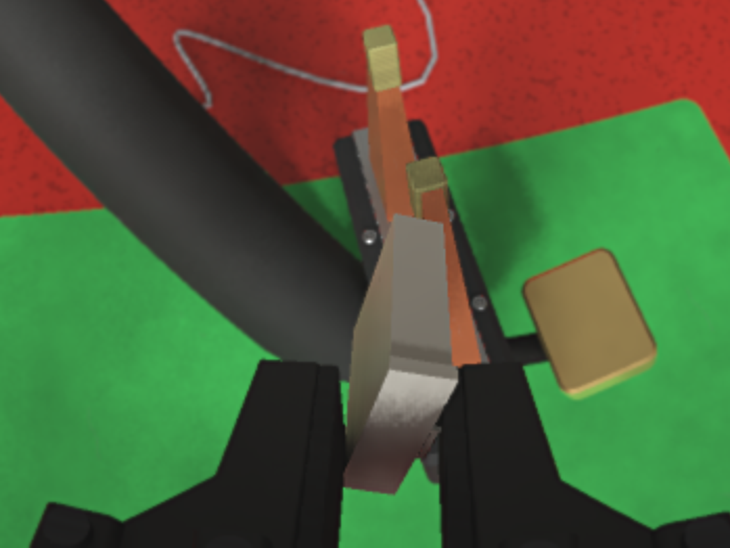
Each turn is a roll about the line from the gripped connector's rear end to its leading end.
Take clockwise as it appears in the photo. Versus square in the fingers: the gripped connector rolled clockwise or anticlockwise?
Clockwise

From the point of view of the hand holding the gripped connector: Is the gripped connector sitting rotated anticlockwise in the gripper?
No
